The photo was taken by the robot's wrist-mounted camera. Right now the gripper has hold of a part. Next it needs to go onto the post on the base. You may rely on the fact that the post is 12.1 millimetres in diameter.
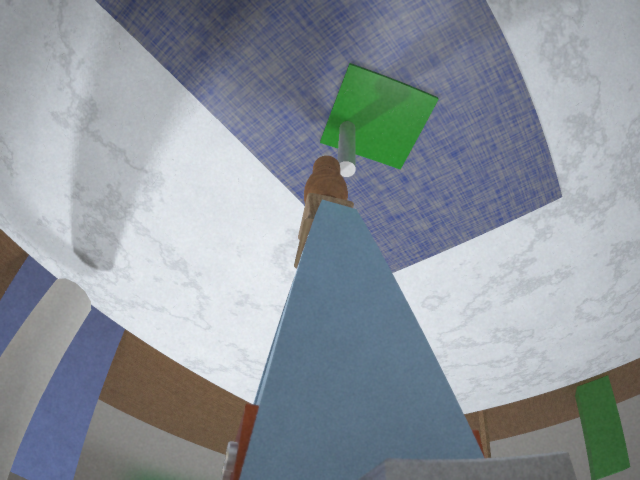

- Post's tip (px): (346, 169)
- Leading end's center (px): (326, 167)
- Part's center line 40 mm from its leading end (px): (325, 197)
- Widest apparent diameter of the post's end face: 19 px
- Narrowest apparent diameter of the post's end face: 16 px
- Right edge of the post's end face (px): (355, 170)
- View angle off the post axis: 33°
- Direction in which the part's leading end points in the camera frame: [0.03, -0.57, 0.82]
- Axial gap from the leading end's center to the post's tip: 1.6 mm
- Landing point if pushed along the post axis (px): (326, 166)

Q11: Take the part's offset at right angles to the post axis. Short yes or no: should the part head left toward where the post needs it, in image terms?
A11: No

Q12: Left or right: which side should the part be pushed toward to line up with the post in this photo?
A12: right

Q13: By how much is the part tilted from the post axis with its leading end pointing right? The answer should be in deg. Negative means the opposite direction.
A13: -2

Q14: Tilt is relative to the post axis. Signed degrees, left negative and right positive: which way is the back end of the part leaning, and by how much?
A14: +2°

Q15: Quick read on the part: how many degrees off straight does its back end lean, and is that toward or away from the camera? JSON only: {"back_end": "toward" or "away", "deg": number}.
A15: {"back_end": "toward", "deg": 10}

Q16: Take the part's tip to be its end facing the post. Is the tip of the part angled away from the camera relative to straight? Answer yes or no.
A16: yes
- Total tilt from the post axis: 10°
